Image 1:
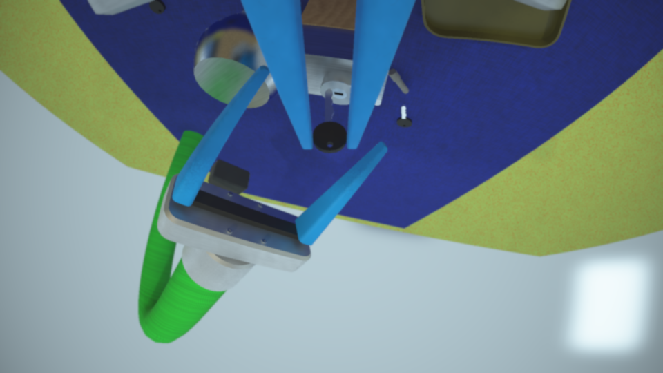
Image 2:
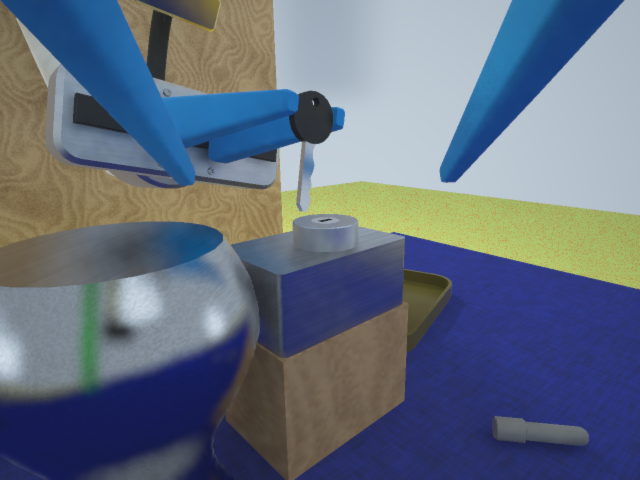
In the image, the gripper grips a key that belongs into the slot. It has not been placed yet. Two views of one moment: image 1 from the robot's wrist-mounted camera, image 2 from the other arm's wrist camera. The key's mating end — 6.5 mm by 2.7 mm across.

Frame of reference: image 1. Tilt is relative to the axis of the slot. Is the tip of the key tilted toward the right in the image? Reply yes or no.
no
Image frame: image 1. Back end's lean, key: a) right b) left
a
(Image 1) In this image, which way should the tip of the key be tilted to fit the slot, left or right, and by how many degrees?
Right, 12 degrees
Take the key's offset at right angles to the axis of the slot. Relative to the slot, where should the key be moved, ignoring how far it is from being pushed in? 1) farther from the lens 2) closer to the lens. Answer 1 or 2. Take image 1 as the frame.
1
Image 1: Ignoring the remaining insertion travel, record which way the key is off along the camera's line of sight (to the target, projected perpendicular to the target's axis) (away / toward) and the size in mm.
Toward, 6.7 mm
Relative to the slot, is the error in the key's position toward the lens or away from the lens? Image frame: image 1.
Toward the lens
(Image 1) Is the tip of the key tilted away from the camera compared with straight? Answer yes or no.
yes
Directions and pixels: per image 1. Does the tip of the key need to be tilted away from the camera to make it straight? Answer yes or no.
no
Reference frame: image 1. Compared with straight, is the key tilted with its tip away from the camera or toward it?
It's tilted with its tip away from the camera.
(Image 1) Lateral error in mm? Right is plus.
-7.5 mm
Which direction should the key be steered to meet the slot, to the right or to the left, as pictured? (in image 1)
It should be steered to the right.
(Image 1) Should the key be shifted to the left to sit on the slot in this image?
No
